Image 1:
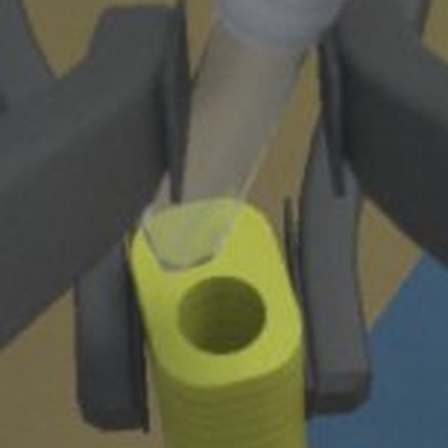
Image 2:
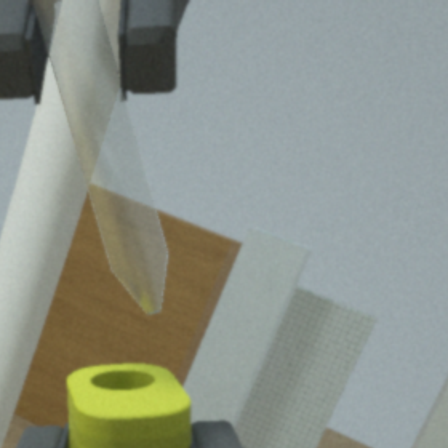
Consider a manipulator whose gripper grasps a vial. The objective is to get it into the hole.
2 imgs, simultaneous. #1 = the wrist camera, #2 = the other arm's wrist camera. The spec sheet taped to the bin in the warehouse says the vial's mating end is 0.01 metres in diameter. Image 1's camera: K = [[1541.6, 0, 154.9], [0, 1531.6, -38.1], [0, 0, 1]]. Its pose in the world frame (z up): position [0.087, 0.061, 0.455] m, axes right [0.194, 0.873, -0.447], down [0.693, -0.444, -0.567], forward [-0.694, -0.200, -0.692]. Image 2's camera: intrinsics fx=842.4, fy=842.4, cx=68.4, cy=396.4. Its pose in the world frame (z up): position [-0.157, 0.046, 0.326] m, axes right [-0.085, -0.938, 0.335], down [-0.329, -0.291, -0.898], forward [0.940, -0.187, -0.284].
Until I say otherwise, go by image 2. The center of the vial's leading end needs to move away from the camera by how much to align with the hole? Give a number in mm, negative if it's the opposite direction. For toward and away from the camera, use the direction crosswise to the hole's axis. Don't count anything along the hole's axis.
0

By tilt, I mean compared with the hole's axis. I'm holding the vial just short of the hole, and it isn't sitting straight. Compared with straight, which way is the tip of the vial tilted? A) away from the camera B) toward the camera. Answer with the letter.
B

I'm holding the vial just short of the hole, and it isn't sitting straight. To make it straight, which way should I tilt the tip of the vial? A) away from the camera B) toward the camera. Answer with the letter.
A

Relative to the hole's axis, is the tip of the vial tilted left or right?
right

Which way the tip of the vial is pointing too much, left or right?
It points too much to the right.

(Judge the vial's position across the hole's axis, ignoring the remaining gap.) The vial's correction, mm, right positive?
-6 mm

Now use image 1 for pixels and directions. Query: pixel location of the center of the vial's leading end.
[170, 264]

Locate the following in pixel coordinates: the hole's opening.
[221, 314]

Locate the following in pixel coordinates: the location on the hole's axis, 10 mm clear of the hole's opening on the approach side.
[216, 271]

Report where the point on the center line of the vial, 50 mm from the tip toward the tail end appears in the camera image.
[265, 22]

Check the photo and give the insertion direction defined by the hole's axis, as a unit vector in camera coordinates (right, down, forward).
[0.09, 0.69, 0.72]

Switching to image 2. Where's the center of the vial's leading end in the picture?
[153, 312]

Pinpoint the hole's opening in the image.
[122, 379]

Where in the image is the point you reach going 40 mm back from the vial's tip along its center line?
[86, 75]

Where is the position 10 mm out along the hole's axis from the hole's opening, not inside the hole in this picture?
[121, 325]

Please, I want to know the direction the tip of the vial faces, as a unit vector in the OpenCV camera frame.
[0.29, 0.93, 0.22]

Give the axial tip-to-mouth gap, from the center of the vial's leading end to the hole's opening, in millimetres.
12 mm

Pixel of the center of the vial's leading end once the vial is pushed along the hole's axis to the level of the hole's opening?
[154, 379]

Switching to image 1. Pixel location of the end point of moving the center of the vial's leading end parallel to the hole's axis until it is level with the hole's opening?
[178, 317]

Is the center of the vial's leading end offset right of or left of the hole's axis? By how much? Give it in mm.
left, 6 mm
